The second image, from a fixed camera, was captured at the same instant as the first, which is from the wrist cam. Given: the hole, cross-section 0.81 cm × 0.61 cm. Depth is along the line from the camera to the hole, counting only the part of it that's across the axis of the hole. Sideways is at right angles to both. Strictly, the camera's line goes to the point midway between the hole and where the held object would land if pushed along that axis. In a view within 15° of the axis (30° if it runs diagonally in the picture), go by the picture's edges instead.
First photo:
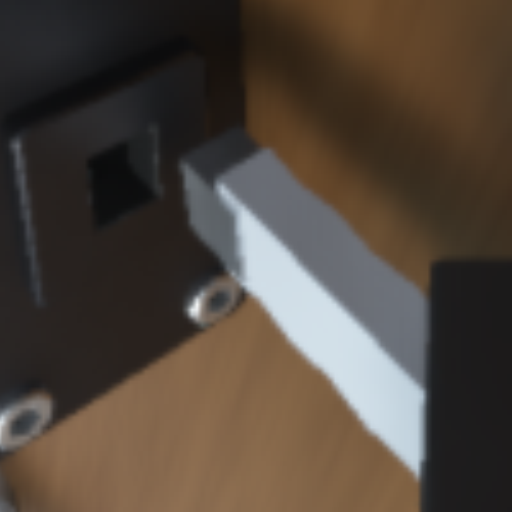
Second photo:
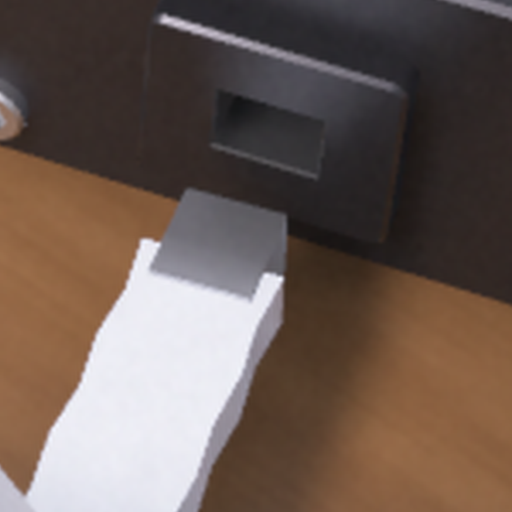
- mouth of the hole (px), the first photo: [124, 179]
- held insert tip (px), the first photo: [213, 173]
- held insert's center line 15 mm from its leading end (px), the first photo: [313, 276]
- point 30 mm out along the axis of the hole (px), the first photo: [331, 415]
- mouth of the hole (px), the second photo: [267, 134]
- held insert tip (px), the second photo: [237, 226]
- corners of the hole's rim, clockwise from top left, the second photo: [217, 90], [323, 122], [315, 177], [212, 145]
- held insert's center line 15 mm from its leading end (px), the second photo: [169, 374]
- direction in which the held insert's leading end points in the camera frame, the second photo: [0.41, -0.68, 0.61]
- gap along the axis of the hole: 4 mm
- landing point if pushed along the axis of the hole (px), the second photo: [254, 189]
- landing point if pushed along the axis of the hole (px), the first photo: [189, 149]
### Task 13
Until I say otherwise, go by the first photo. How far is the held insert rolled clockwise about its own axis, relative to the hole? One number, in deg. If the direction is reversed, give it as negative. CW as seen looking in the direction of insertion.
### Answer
-3
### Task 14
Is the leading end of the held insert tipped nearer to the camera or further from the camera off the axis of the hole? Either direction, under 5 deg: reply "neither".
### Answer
neither
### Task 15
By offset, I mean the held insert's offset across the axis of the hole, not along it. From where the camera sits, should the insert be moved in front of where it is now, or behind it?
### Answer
in front
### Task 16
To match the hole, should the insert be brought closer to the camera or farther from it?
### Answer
Closer
